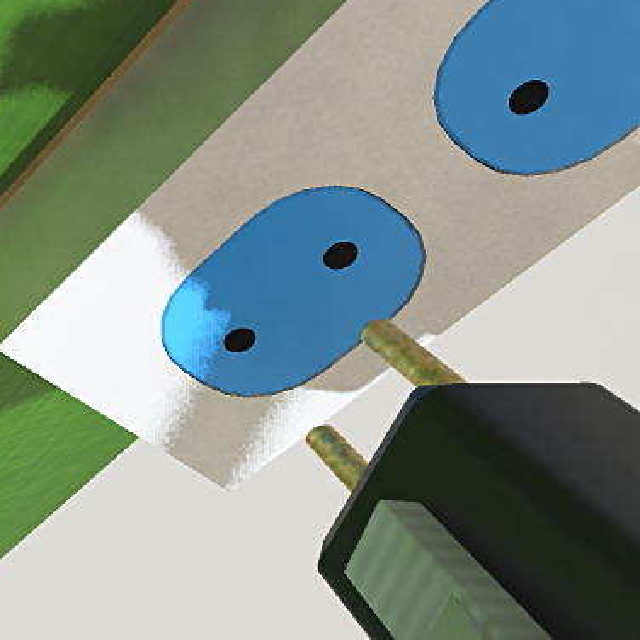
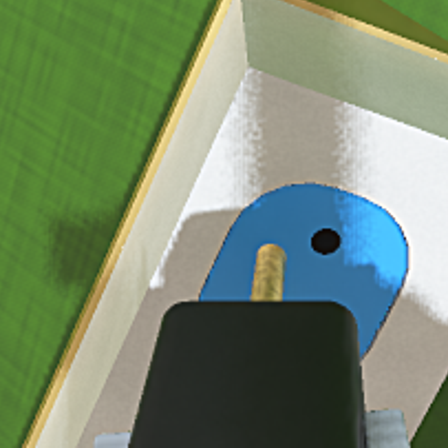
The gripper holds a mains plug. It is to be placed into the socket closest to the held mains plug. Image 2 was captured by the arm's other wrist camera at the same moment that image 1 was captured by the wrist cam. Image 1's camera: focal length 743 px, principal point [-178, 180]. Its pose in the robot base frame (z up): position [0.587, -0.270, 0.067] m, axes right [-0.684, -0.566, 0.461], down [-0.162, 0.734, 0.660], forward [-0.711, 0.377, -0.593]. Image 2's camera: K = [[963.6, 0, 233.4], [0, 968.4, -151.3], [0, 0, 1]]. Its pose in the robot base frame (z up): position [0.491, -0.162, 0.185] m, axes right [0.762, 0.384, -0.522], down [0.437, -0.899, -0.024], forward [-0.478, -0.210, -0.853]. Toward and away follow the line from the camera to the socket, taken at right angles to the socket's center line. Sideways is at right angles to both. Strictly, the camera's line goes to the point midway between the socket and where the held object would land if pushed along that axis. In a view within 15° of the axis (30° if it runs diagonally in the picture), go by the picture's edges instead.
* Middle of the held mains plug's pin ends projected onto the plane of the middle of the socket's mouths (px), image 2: [272, 261]
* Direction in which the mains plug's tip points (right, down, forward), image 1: [-0.12, -0.45, 0.88]
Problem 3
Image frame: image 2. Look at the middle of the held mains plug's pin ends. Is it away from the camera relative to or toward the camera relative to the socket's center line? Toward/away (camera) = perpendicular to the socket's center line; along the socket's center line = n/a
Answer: Toward
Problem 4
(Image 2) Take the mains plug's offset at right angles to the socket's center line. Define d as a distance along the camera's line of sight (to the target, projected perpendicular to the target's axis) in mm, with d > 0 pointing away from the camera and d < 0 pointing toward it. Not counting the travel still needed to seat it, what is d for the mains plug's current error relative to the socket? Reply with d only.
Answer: -6.0
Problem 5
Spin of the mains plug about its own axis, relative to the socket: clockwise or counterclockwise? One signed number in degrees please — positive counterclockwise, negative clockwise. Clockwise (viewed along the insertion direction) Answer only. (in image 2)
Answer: 29
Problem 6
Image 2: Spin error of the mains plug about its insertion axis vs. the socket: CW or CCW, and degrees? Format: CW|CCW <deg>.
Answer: CCW 29
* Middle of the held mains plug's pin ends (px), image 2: [278, 310]
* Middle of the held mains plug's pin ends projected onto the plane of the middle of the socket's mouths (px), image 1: [301, 334]
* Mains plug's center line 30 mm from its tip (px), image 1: [554, 580]
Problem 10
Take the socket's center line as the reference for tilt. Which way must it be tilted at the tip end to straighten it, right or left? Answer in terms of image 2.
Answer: left
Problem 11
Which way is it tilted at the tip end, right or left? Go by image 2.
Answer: right
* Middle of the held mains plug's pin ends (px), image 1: [344, 383]
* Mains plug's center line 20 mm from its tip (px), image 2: [266, 420]
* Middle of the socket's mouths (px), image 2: [302, 289]
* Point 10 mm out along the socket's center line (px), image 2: [309, 334]
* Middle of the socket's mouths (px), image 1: [288, 299]
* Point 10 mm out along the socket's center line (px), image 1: [326, 340]
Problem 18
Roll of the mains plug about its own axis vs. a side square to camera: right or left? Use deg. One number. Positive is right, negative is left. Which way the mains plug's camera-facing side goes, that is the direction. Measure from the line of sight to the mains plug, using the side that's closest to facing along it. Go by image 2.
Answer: -11
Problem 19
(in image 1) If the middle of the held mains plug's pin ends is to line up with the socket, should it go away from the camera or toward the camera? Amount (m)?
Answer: Toward, 0.0070 m
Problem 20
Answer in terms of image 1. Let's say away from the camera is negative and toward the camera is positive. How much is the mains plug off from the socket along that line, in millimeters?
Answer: -7.0 mm
